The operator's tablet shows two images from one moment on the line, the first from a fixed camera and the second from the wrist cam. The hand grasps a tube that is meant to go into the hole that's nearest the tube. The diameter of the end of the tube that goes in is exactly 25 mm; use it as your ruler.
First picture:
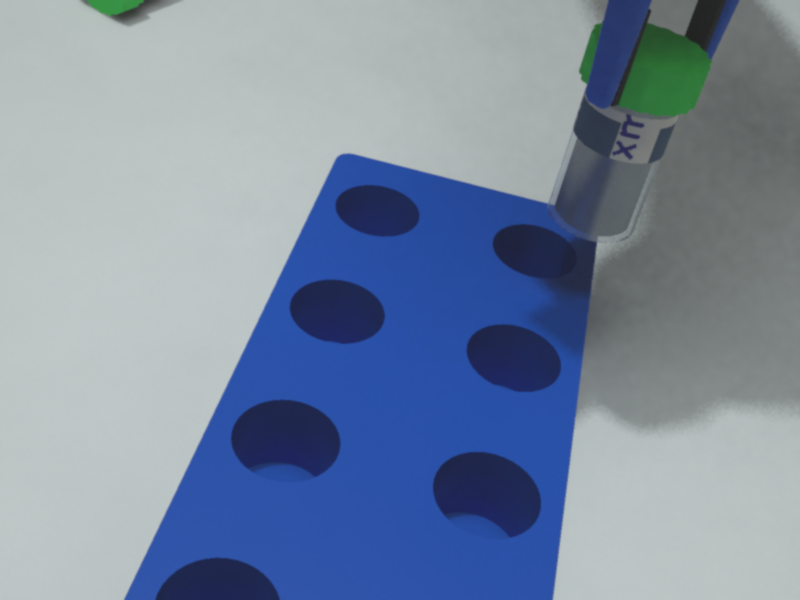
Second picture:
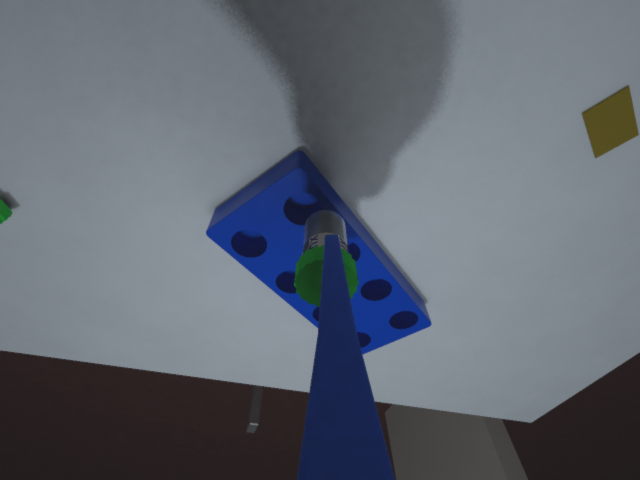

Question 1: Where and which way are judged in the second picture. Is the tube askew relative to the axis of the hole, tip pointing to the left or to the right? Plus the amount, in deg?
right, 1.4°
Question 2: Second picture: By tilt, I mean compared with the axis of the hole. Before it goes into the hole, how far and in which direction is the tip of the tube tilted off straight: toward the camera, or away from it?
4.3° away from the camera
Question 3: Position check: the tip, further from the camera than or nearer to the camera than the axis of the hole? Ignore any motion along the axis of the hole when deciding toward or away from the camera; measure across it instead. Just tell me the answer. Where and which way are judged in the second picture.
nearer
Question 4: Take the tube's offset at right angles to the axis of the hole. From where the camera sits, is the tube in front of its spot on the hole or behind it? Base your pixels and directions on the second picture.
in front
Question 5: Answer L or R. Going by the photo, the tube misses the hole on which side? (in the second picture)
R
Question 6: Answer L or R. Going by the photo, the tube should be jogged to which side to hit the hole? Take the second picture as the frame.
L
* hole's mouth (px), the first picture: [534, 250]
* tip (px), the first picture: [589, 219]
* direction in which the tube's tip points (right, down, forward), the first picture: [-0.20, 0.78, 0.59]
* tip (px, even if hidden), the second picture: [324, 227]
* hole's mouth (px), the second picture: [302, 209]
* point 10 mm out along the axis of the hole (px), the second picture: [302, 218]
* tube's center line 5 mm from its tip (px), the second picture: [325, 231]
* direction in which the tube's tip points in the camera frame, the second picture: [0.00, -0.56, 0.83]
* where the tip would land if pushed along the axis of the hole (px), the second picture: [323, 208]
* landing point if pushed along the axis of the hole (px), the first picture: [570, 275]
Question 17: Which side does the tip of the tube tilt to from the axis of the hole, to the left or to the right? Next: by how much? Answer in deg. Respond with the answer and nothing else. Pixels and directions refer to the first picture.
left, 1.0°
